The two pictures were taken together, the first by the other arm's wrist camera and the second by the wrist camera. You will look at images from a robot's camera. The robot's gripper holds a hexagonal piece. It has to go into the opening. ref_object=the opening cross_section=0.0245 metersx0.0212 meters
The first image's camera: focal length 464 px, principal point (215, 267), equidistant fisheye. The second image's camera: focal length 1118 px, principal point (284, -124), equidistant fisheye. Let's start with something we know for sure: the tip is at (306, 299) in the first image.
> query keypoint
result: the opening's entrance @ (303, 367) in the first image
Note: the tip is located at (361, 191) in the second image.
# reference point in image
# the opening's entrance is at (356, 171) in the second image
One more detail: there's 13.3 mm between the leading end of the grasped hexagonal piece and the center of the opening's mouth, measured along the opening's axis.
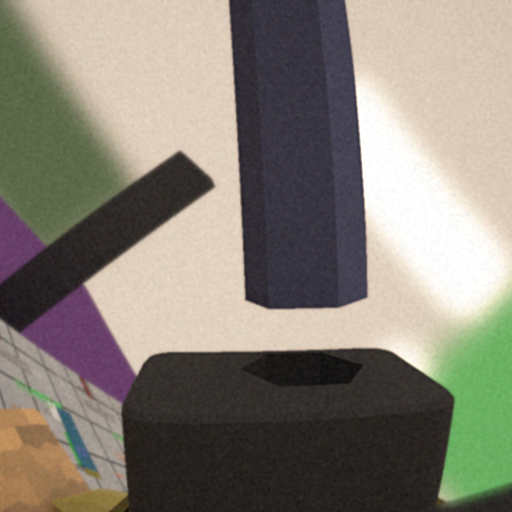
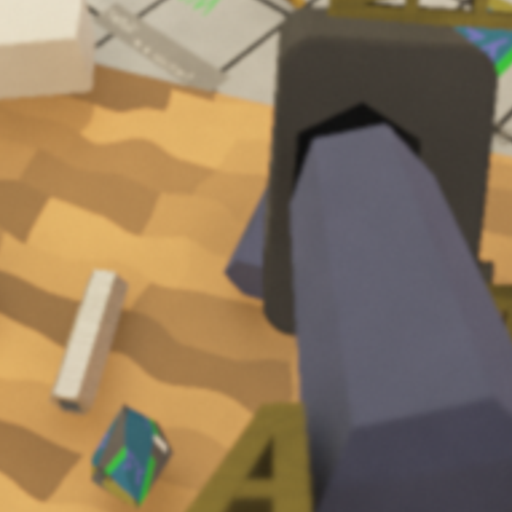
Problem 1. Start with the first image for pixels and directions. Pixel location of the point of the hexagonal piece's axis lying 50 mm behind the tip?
(290, 40)
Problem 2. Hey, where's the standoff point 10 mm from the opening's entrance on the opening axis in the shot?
(304, 316)
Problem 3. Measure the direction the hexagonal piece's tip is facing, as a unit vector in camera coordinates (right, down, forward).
[0.05, 1.00, 0.08]
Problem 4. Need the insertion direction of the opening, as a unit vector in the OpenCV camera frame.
[0.01, 1.00, 0.08]
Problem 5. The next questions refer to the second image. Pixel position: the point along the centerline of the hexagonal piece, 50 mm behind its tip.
(394, 321)
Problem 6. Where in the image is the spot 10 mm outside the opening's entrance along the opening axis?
(361, 186)
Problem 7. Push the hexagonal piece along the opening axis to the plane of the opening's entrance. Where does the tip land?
(355, 170)
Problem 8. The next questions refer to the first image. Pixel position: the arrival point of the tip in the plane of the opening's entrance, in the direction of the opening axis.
(304, 367)
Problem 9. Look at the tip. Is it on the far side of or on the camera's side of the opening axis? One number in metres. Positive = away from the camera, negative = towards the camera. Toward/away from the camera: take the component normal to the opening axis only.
0.0002
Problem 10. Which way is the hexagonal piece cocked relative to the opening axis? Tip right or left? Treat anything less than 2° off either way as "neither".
Right
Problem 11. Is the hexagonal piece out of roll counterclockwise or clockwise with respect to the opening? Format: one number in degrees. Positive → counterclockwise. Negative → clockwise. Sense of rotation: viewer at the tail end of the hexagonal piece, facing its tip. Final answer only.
-14
